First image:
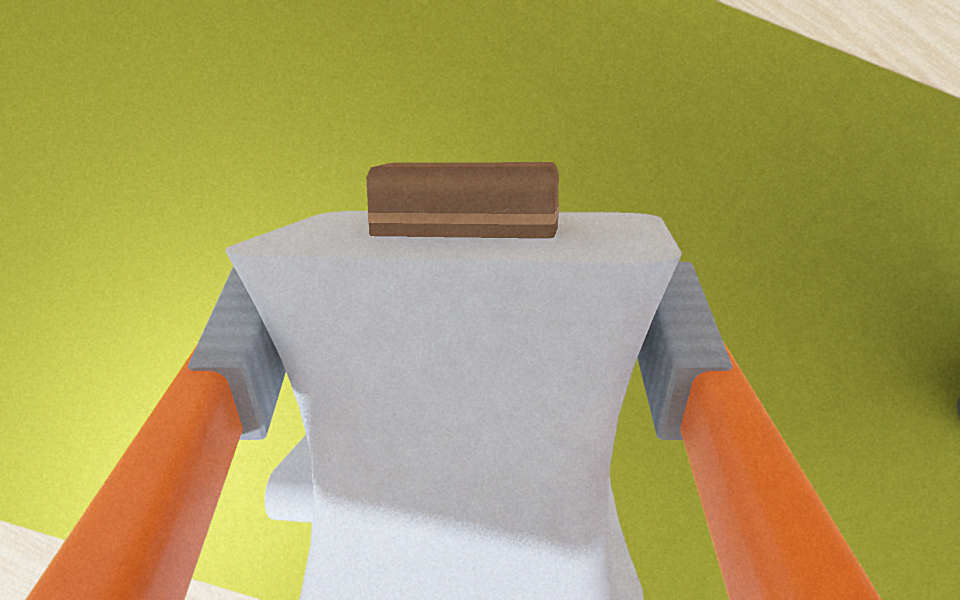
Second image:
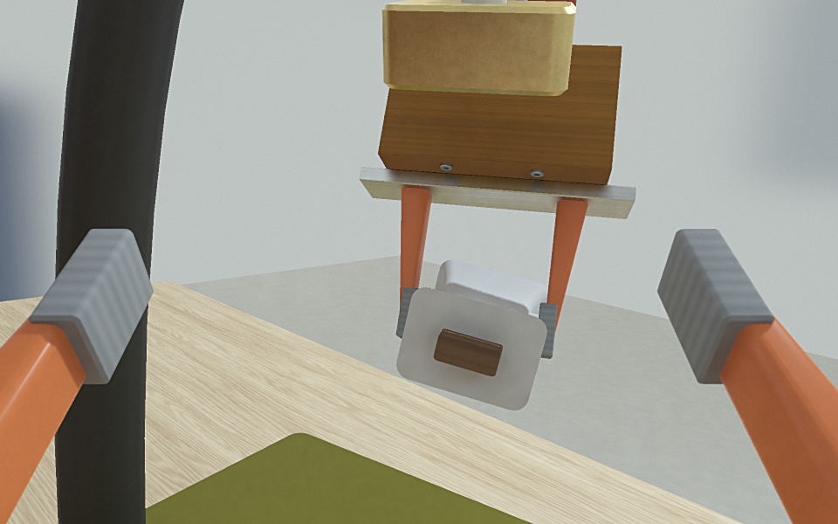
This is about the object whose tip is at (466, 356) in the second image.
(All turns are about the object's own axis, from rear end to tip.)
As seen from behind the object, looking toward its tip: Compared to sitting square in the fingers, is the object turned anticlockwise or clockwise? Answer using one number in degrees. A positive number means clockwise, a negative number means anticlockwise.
-9

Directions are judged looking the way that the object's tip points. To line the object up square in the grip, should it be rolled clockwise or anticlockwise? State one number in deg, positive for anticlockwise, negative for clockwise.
-9

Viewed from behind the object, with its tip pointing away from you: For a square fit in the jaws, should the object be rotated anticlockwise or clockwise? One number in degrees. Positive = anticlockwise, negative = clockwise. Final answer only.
-9
